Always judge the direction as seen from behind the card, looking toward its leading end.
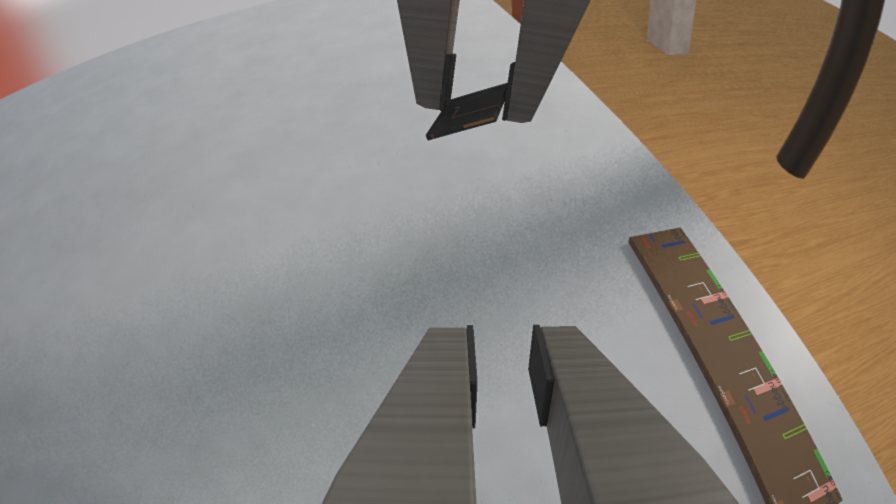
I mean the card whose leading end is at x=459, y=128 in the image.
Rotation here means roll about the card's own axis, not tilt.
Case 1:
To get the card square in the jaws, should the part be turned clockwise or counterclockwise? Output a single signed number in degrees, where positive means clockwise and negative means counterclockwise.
-27
